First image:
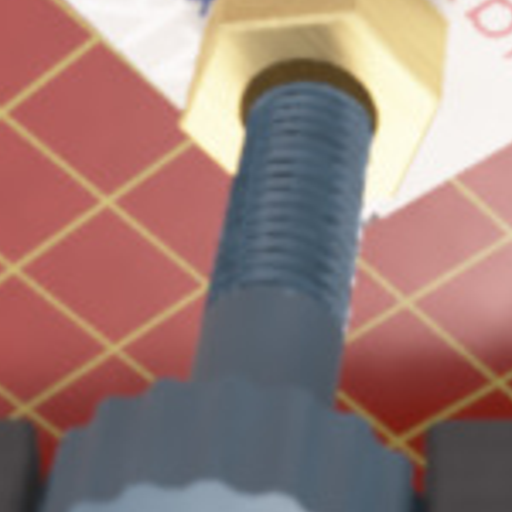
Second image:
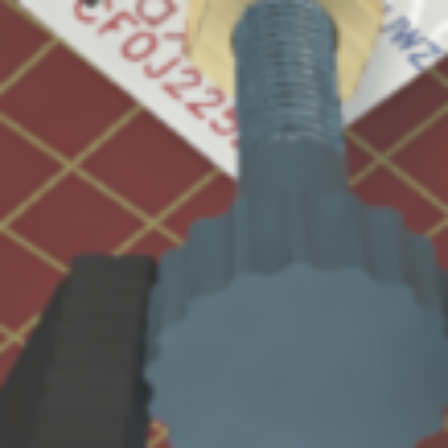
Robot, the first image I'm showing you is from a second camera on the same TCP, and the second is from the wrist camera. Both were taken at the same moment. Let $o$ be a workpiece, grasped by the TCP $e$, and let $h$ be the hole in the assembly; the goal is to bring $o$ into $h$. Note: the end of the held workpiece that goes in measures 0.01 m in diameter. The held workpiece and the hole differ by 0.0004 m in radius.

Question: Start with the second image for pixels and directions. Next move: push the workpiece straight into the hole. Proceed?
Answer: No. Move the workpiece 1.2 mm further from the camera. Then slide it straight in.
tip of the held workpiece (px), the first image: (310, 131)
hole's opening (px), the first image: (308, 116)
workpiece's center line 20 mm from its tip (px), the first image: (276, 312)
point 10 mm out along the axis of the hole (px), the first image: (294, 202)
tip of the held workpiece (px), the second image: (283, 32)
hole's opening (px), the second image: (285, 41)
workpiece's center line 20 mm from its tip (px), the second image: (291, 160)
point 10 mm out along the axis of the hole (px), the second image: (287, 102)
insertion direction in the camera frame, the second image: [-0.06, -0.57, 0.82]
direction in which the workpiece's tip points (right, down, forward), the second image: [-0.08, -0.57, 0.82]
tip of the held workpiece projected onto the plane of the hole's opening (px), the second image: (283, 31)
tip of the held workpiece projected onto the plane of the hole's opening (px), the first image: (310, 129)

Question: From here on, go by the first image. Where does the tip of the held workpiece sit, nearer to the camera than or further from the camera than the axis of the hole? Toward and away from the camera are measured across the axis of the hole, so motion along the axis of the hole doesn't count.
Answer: further

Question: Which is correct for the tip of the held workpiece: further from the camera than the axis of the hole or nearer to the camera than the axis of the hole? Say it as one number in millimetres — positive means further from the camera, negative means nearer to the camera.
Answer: +1.2
